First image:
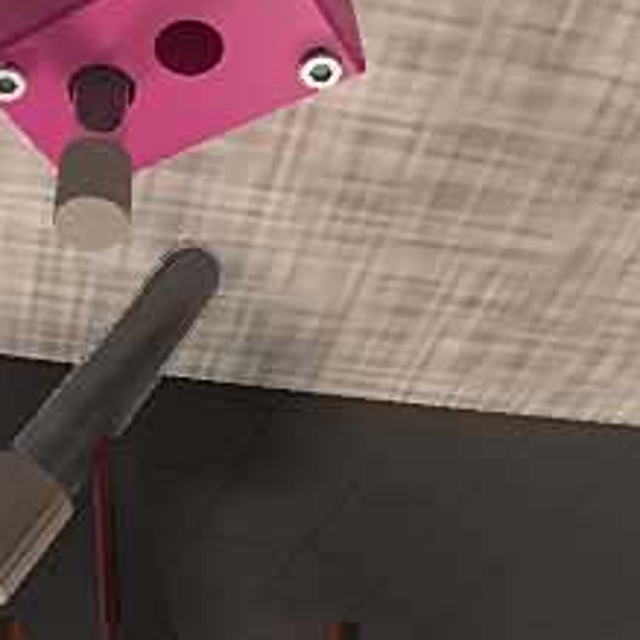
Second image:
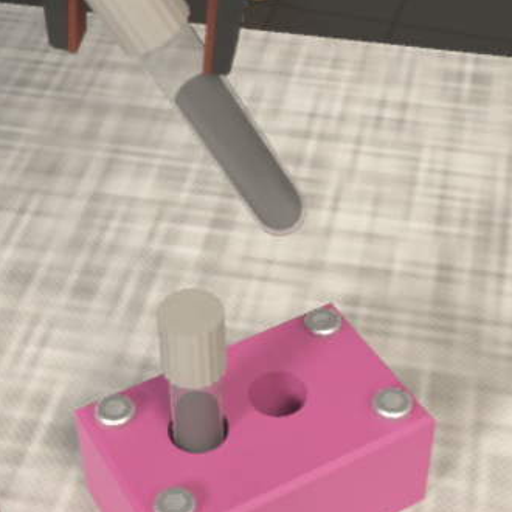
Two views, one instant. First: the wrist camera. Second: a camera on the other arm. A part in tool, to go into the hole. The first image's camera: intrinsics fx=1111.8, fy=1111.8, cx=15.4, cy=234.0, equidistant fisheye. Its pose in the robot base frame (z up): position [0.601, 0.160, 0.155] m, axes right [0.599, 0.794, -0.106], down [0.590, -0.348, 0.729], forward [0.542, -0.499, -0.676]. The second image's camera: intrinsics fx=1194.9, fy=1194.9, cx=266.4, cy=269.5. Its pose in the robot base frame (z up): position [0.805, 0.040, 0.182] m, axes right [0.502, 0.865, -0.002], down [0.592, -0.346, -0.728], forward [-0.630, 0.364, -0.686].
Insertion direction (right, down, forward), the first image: [0.11, -0.73, 0.68]
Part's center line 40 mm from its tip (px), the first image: [22, 496]
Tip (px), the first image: [208, 253]
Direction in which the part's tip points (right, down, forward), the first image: [0.57, -0.62, 0.54]
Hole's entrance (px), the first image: [189, 48]
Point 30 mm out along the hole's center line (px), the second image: [278, 268]
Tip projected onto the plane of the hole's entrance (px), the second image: [289, 399]
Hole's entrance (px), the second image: [277, 393]
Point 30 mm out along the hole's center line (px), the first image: [190, 191]
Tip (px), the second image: [292, 226]

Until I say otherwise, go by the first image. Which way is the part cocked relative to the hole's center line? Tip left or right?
Right

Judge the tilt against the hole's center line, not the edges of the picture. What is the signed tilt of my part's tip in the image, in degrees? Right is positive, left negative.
29°
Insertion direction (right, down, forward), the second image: [0.00, 0.73, 0.69]
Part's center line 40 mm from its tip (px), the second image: [149, 20]
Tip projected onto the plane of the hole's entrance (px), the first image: [203, 54]
